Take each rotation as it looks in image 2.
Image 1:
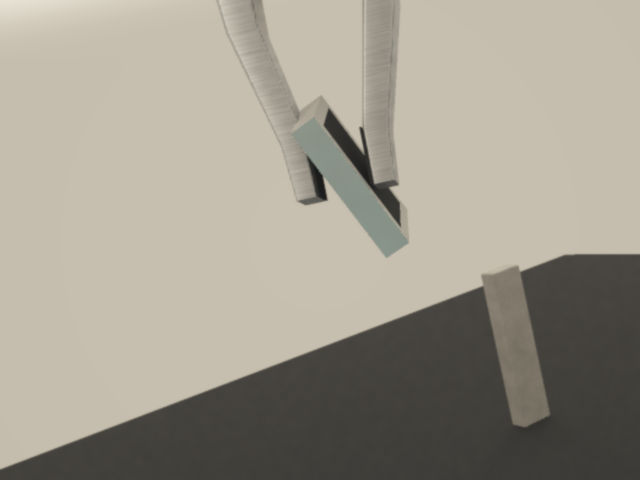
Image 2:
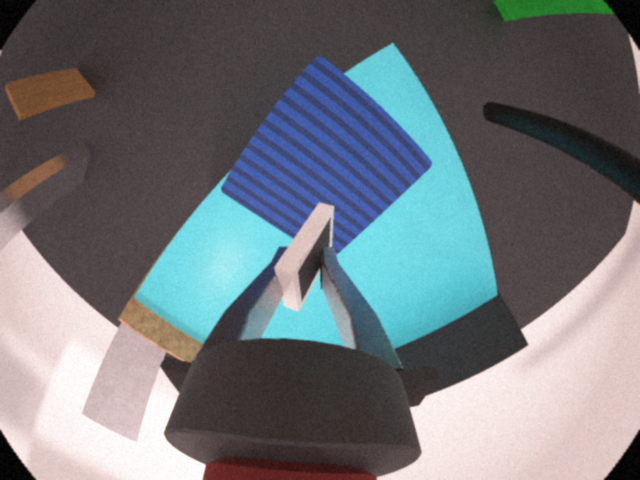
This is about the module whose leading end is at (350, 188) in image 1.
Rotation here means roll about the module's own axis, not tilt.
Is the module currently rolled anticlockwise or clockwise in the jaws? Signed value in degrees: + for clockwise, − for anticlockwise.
23
